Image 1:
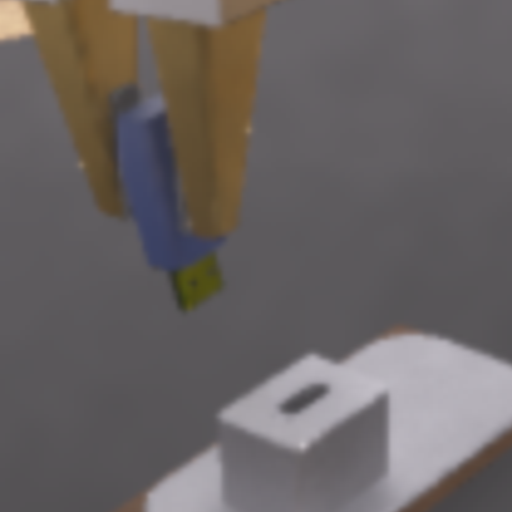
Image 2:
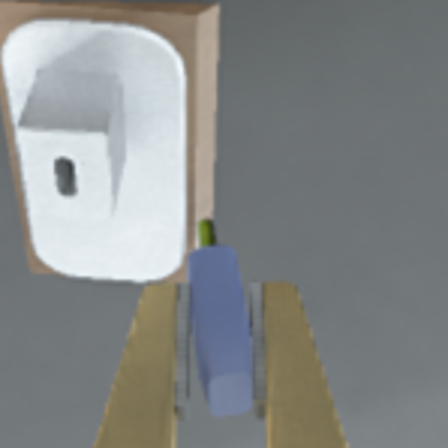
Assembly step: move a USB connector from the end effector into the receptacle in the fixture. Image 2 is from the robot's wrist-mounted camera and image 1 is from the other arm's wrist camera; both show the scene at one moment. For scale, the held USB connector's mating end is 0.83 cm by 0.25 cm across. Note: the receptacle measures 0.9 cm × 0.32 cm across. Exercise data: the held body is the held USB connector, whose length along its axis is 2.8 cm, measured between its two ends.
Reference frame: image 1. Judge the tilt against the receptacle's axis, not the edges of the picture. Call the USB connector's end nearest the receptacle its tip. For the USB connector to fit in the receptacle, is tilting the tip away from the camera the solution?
Yes
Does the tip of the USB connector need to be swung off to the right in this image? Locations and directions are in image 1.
No.
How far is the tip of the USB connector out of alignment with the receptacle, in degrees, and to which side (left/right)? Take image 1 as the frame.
11 degrees, right
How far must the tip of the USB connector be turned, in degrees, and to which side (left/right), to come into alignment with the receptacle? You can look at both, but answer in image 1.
11 degrees, left
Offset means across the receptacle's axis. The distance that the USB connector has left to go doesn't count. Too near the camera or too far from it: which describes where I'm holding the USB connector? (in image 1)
Too far from it.
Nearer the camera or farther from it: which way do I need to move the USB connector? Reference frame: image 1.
Nearer the camera.
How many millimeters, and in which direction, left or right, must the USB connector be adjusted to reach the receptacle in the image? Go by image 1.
13 mm, right
